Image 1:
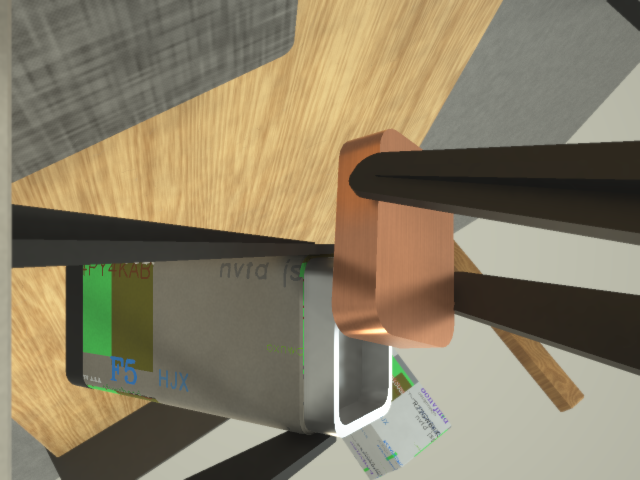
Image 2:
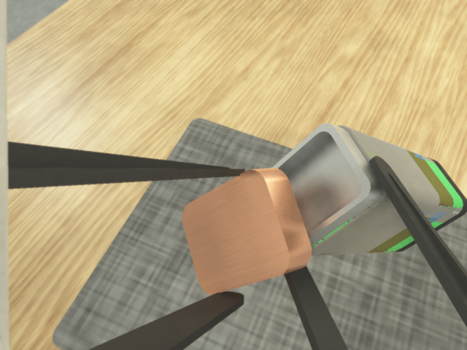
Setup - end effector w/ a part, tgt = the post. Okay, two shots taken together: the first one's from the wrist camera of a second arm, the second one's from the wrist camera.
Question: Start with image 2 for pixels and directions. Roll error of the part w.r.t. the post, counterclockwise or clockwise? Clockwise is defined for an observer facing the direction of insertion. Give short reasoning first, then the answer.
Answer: Across its leading end, its midline runs from [238, 186] to [266, 278]
Matched to the post, that would run from [230, 191] to [275, 274]
So it's rolled about 15° clockwise
Answer: clockwise

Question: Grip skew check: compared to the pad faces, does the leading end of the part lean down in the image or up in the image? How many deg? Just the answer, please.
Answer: 2° up

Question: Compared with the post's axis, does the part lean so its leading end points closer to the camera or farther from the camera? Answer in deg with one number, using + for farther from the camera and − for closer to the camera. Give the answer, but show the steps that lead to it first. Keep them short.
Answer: Leading end at [252, 231]
10 mm back along its center line: [233, 234]
If it were straight, that would be at [234, 230]
The difference has a component of 0.9 px farther from the camera
At about 1.98 px/mm, that's 0.9 / 1.98 = 0.5 mm
Its rear end leans asin(0.5 / 10) = 3° that way, so its leading end points closer to the camera
Answer: -3

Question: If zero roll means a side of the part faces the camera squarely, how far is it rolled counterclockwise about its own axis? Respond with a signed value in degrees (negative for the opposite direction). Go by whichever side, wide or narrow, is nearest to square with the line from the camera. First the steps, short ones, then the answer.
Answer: Across its leading end, its midline runs from [238, 186] to [266, 278]
Square to the camera, that would run from [242, 184] to [262, 279]
So it's rolled about 8° counterclockwise
Answer: 8

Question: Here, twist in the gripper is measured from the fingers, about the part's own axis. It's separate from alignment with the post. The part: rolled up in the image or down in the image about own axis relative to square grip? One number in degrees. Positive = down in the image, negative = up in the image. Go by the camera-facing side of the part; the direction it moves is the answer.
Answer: -23

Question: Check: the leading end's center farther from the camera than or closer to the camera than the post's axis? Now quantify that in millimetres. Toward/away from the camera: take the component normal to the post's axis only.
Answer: 19.4 mm farther

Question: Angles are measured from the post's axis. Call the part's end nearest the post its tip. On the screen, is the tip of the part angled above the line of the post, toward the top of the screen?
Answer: Yes

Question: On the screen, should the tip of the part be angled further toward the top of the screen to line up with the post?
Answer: No

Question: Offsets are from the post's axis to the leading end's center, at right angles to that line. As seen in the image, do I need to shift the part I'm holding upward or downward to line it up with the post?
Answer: upward

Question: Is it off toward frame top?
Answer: No

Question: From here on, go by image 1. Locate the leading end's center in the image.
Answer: [377, 246]

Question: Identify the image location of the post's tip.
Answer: [365, 341]

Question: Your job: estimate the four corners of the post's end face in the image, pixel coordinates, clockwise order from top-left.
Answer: [334, 258], [391, 256], [391, 410], [334, 442]

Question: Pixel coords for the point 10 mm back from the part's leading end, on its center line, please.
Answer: [411, 241]

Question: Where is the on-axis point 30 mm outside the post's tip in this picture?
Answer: [475, 352]

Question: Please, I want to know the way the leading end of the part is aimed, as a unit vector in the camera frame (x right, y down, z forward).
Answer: [-0.77, 0.13, 0.62]

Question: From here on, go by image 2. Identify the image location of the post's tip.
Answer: [303, 190]

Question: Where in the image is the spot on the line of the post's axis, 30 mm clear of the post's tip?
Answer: [250, 182]

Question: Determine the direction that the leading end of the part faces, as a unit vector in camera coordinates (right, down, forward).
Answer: [0.72, -0.06, 0.69]

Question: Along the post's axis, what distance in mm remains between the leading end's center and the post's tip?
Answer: 4.7 mm

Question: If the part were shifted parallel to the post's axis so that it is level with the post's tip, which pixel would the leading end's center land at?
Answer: [259, 231]

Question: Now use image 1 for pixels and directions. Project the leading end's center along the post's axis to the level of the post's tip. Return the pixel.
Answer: [362, 246]

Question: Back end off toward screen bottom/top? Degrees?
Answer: Toward screen top, 7°

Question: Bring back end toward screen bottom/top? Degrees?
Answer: Toward screen bottom, 7°
